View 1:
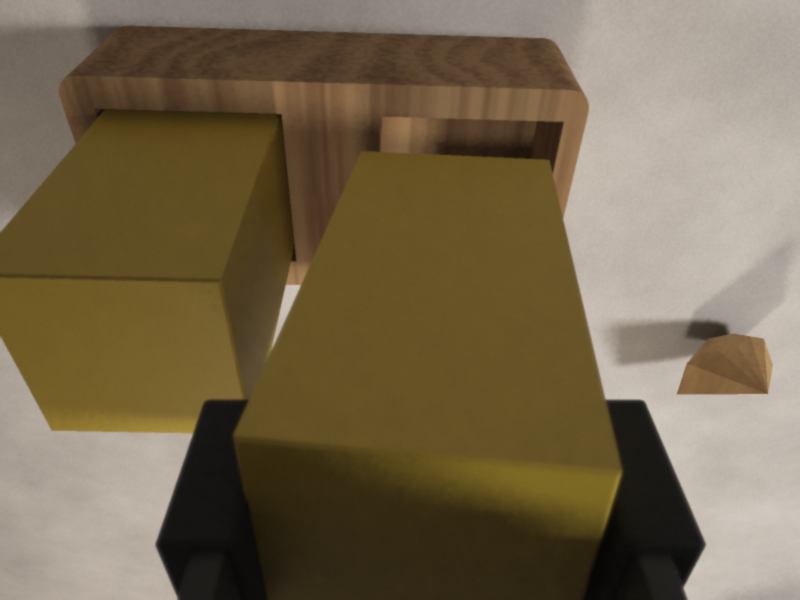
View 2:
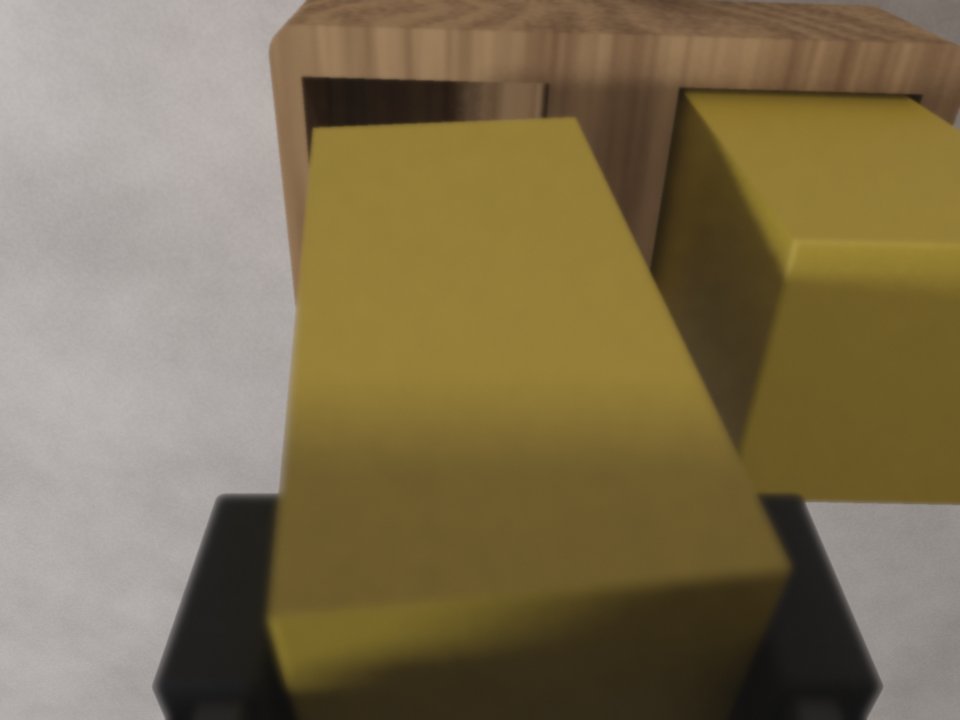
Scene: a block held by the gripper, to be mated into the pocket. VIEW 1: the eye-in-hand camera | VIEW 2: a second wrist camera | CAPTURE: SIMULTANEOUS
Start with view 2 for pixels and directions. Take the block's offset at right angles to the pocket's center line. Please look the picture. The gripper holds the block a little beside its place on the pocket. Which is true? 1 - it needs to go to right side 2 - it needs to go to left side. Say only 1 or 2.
2

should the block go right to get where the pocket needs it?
no

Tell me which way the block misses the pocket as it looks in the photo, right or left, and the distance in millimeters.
Right, 4.4 millimeters

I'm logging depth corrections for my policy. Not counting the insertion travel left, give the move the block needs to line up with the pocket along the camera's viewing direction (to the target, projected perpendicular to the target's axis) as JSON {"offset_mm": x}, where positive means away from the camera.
{"offset_mm": 0.6}

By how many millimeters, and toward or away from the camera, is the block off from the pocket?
0.6 mm toward the camera.

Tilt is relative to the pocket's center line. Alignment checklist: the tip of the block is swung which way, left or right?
left

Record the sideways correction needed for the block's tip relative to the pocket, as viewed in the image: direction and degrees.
Right, 7.0°

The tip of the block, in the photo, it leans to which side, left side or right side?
left

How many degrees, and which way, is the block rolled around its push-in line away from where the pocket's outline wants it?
1.6° counterclockwise.

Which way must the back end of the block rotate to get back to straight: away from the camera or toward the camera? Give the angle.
Toward the camera, 6.1°

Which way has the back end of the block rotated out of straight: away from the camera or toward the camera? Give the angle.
Away from the camera, 6.1°
